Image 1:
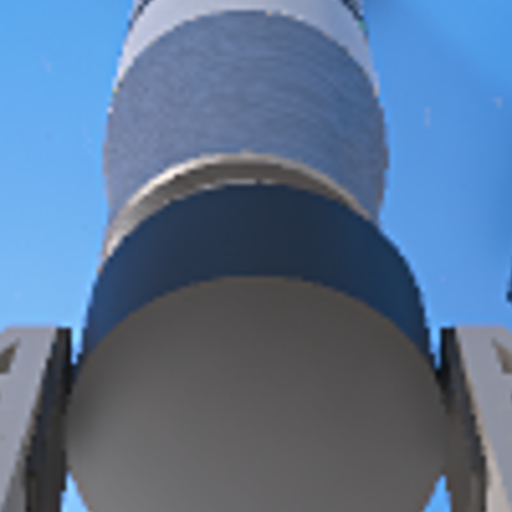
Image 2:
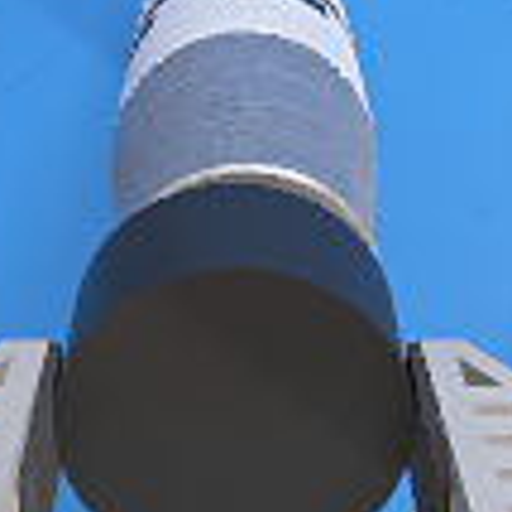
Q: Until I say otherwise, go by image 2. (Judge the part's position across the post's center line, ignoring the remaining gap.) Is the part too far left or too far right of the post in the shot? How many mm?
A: Left, 1.5 mm

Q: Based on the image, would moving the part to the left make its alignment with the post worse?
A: Yes
